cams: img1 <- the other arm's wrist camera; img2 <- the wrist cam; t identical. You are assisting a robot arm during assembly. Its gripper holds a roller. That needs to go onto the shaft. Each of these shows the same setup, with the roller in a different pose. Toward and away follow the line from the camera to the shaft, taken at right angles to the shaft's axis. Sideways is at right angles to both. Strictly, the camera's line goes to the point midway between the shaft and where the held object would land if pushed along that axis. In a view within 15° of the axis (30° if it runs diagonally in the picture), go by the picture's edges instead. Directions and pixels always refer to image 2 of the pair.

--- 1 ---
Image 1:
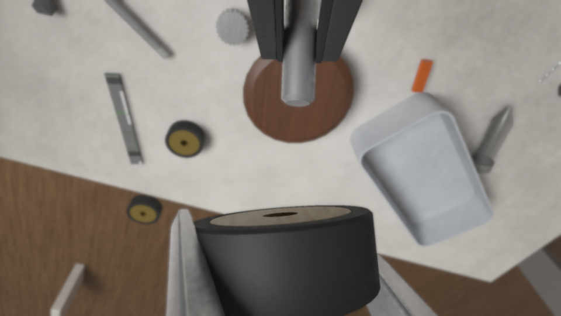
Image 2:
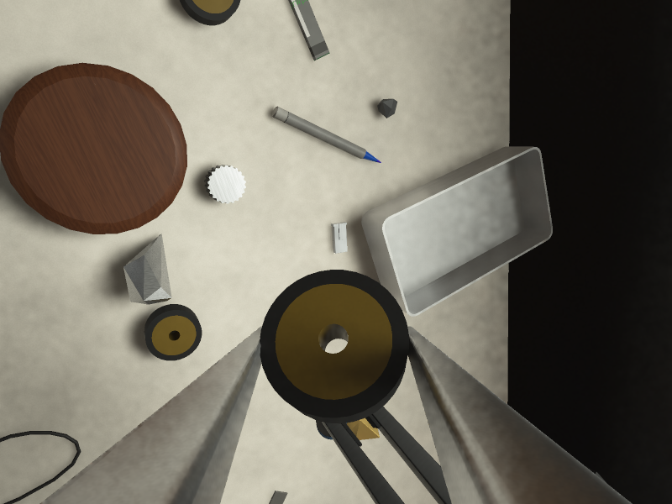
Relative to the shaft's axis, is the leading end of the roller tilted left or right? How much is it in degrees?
Right, 5°
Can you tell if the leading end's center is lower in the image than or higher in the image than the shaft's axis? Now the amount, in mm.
Higher, 1.1 mm
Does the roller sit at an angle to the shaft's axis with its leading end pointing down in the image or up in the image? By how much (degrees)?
Up, 4°
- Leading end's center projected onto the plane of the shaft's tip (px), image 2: (338, 375)
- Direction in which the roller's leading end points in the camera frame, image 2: [0.09, 0.43, 0.90]

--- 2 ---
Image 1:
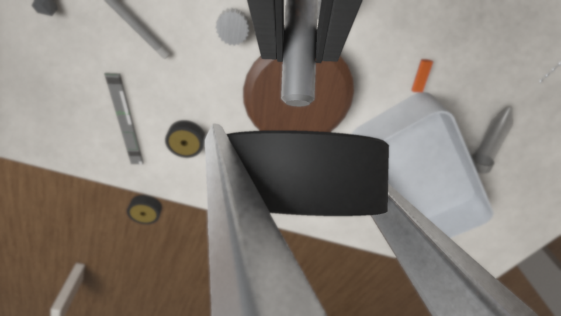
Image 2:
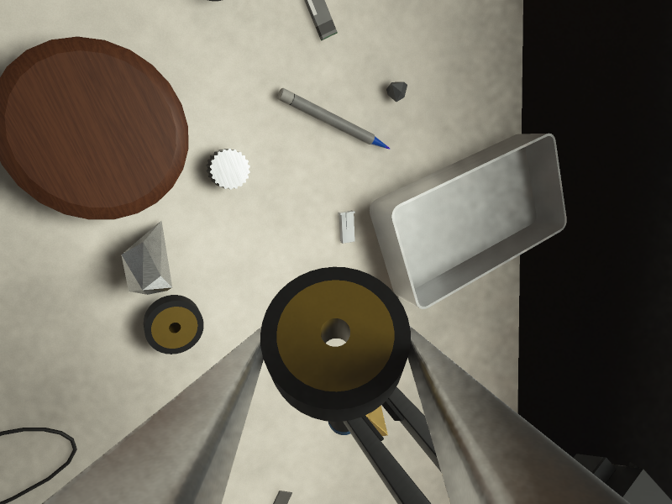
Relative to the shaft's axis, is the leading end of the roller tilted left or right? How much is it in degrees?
Right, 1°
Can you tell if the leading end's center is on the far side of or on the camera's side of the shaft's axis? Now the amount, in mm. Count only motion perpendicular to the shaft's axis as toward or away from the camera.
Far side, 1.6 mm
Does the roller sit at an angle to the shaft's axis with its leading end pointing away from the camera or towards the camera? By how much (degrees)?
Towards, 1°
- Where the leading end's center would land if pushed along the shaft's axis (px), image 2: (336, 359)
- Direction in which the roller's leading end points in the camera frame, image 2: [0.02, 0.52, 0.85]

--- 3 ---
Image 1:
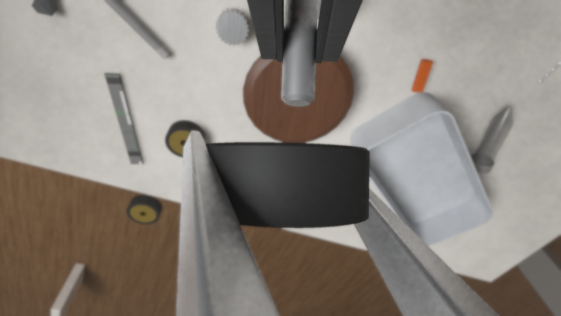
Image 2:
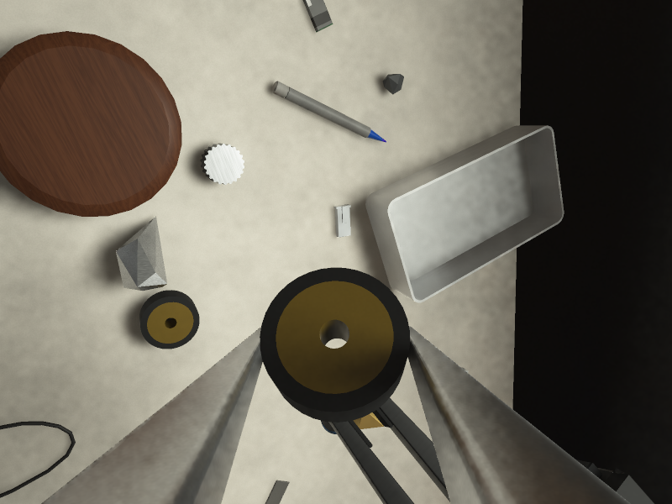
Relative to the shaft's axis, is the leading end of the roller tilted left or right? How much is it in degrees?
Right, 3°
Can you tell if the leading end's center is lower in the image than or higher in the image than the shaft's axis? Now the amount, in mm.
Higher, 4.6 mm
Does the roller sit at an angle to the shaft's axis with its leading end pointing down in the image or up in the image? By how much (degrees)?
Down, 2°
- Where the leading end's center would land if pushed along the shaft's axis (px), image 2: (337, 360)
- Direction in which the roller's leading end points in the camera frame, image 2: [0.05, 0.50, 0.87]

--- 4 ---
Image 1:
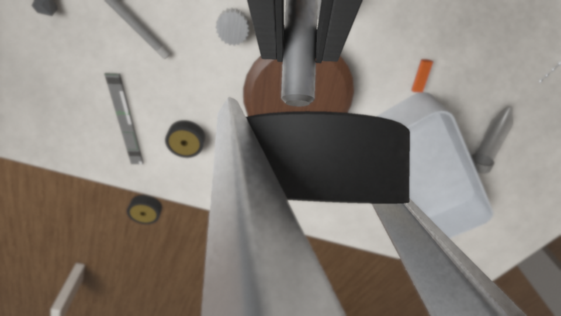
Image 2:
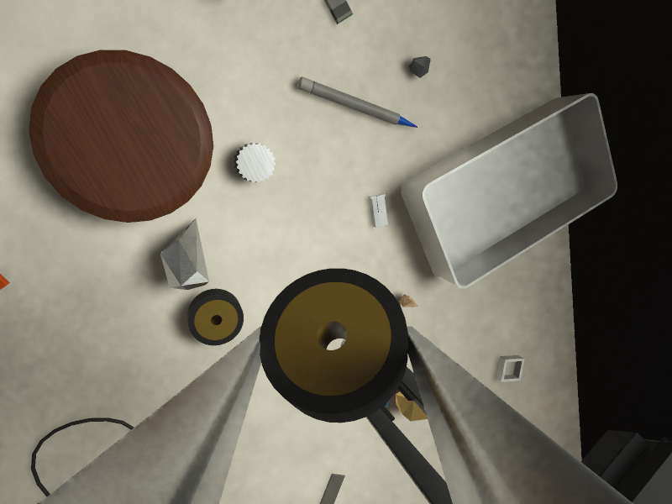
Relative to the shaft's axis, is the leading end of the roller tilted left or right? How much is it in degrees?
0°
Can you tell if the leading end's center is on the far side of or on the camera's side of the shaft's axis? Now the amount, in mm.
Camera's side, 2.1 mm
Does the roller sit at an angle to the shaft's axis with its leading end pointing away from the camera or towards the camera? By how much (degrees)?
0°
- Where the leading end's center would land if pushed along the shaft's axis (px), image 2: (342, 357)
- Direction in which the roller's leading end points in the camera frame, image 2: [0.14, 0.47, 0.87]

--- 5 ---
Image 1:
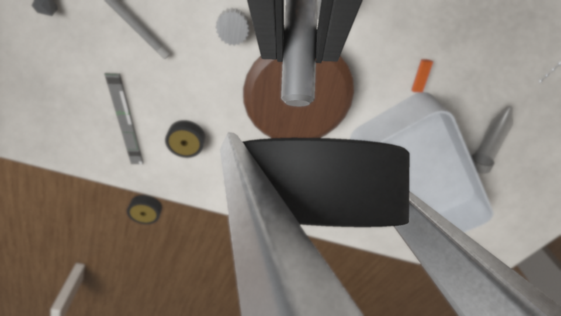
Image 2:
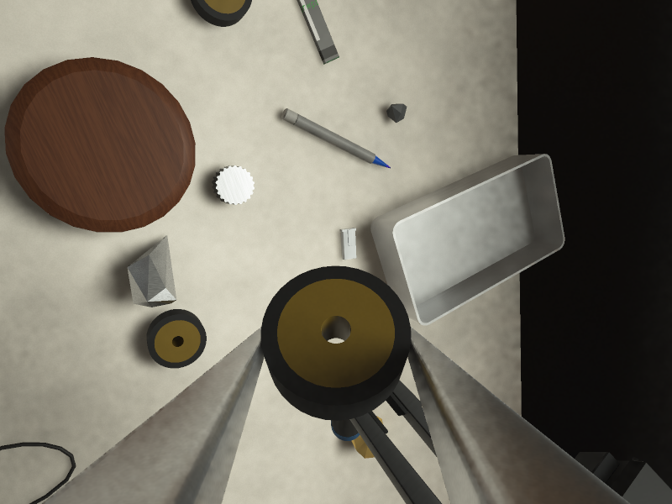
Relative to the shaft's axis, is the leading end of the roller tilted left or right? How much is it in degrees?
0°
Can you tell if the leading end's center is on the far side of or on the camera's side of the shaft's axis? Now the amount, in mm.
Camera's side, 2.8 mm
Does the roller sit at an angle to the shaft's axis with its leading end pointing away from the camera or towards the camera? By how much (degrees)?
0°
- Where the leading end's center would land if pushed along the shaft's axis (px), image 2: (335, 363)
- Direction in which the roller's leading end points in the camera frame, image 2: [0.00, 0.56, 0.83]
